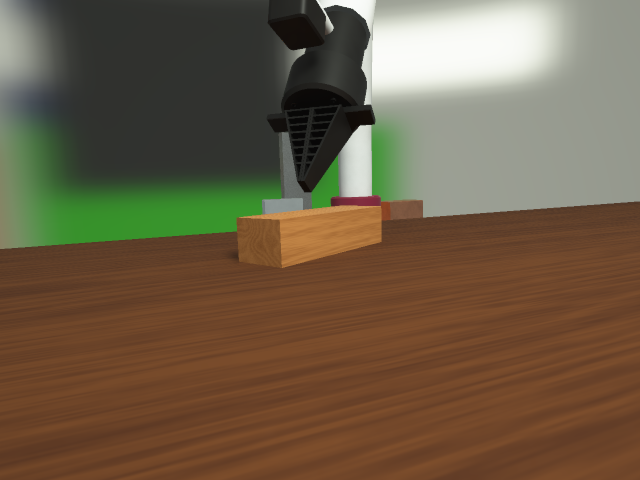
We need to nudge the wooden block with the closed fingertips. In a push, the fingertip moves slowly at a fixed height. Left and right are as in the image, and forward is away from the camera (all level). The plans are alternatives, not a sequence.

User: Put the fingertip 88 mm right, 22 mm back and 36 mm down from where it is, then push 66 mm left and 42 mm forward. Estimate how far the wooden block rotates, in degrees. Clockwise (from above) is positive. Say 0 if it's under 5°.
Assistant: -34

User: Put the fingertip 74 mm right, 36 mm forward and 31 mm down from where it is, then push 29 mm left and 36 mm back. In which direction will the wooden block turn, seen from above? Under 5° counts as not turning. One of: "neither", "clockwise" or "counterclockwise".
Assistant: neither

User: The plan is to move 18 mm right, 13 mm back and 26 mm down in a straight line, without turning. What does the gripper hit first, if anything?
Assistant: The wooden block

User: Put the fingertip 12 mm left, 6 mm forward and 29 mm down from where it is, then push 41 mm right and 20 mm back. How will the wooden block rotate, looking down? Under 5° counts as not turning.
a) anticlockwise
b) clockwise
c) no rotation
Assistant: b

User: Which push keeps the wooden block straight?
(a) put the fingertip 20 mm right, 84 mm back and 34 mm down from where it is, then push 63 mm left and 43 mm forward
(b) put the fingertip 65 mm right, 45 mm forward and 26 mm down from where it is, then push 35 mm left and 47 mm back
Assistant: (b)

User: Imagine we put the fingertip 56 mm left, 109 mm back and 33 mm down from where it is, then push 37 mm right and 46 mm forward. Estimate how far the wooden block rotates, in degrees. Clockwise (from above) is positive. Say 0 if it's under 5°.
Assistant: 0
